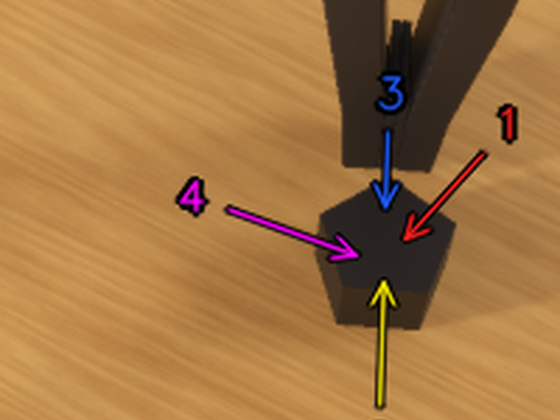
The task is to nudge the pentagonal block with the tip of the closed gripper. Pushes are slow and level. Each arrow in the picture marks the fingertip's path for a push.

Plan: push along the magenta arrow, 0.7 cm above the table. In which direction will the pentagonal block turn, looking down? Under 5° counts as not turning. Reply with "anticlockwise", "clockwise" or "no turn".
no turn
